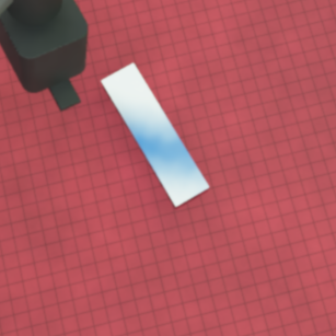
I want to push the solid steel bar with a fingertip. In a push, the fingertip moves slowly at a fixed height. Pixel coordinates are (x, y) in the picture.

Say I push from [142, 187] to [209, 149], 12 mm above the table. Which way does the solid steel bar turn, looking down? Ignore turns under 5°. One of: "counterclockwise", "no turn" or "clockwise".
counterclockwise
